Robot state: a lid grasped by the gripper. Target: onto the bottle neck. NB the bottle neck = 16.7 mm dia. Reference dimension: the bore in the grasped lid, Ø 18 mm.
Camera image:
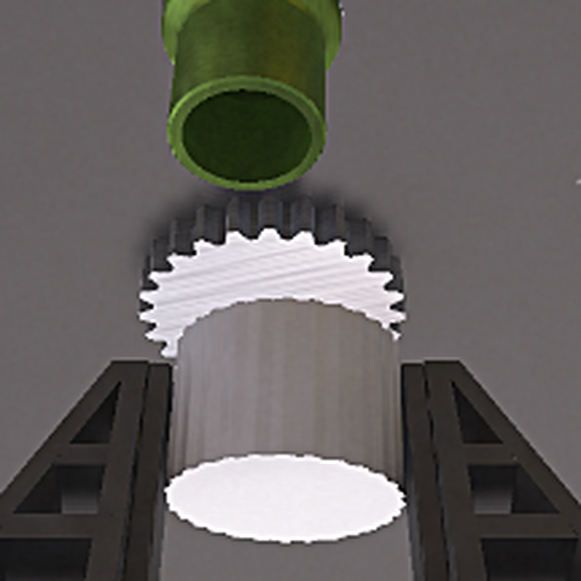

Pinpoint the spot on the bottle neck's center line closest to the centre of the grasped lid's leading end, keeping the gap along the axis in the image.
[240, 273]

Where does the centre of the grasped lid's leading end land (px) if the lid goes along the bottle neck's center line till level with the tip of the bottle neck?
[290, 220]

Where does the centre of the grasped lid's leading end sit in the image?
[288, 353]

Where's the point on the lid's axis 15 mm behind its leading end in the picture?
[284, 495]

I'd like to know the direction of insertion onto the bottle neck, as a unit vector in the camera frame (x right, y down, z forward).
[0.01, -0.73, 0.68]

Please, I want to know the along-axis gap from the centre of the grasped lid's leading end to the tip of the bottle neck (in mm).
18 mm

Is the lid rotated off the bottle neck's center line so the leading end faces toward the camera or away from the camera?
Toward

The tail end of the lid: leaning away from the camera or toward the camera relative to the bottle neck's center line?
Away

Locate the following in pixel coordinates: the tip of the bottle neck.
[246, 137]

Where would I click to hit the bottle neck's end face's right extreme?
[326, 140]

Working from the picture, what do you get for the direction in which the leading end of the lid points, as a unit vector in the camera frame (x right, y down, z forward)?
[0.03, -0.82, 0.58]

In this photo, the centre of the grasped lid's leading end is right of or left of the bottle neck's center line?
Right

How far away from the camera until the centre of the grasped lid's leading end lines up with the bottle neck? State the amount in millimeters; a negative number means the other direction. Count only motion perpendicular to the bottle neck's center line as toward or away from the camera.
-13

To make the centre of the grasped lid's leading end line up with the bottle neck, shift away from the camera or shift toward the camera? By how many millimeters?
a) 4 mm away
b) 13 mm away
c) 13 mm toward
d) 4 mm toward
c
